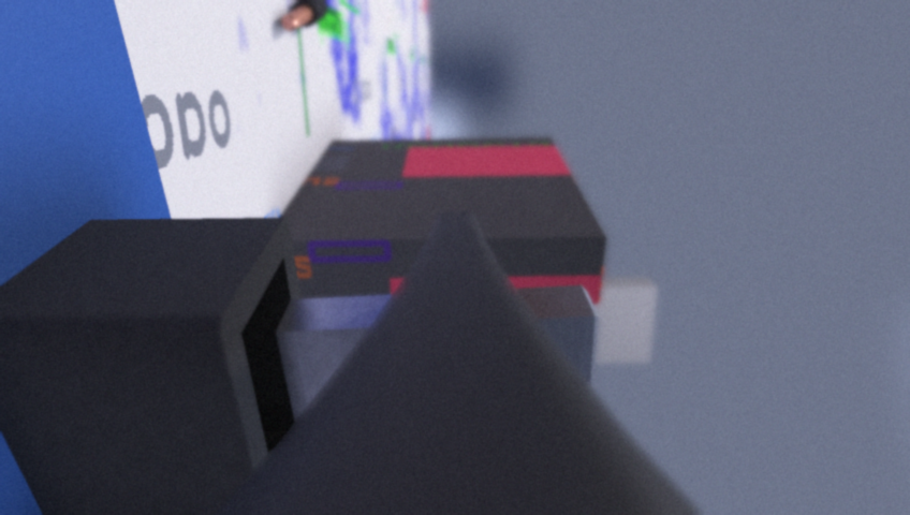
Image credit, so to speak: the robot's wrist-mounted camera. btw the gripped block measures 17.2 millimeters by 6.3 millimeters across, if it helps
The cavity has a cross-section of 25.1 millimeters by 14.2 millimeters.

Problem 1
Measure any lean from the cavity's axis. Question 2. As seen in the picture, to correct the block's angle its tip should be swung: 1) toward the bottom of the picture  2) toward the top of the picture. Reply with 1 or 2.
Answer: 2
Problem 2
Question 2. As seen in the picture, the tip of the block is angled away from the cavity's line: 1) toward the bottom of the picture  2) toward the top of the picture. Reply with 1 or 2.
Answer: 1
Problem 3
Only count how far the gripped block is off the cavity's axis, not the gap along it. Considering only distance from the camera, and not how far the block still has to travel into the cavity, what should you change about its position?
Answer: Move it closer to the camera
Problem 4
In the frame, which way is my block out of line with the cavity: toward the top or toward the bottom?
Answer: top
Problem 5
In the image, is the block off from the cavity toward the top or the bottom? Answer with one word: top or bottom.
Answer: top
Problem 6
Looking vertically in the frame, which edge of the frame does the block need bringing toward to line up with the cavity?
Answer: The bottom edge
